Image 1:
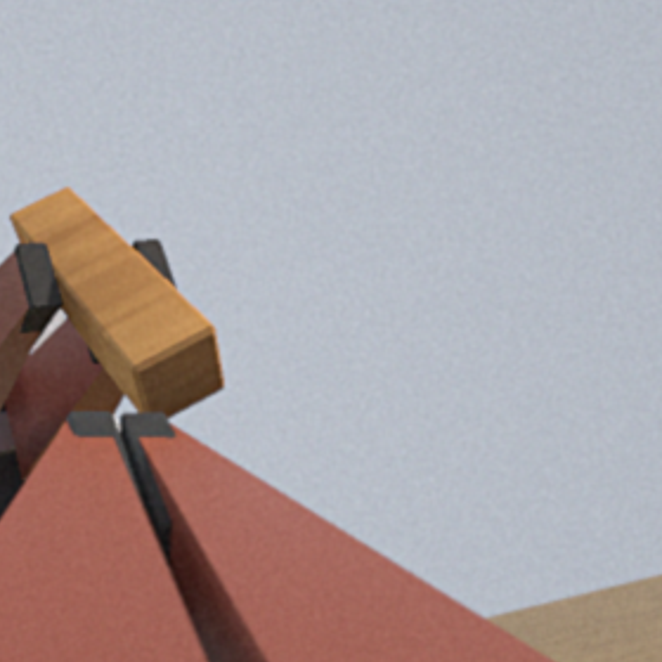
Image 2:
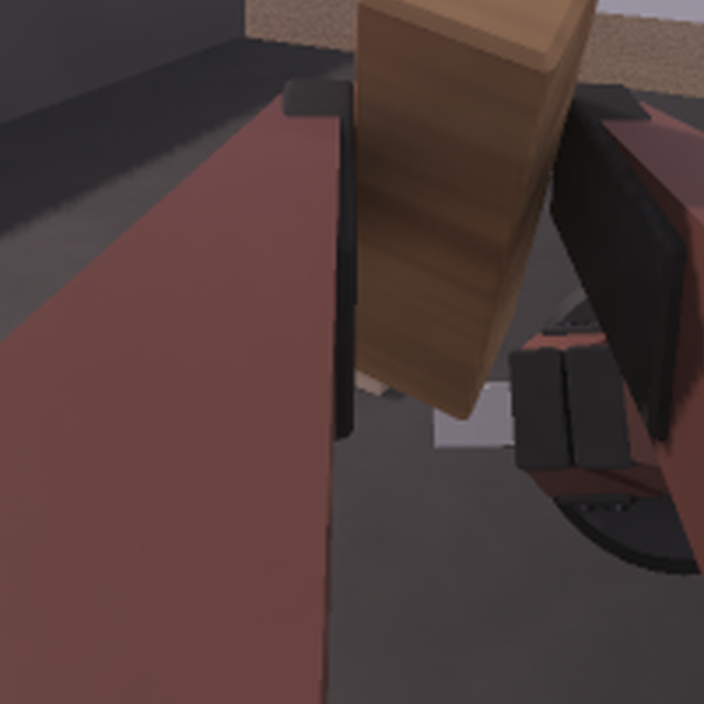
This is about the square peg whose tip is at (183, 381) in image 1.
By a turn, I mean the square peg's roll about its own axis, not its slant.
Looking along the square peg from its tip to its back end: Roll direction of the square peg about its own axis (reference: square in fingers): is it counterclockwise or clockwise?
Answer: Counterclockwise
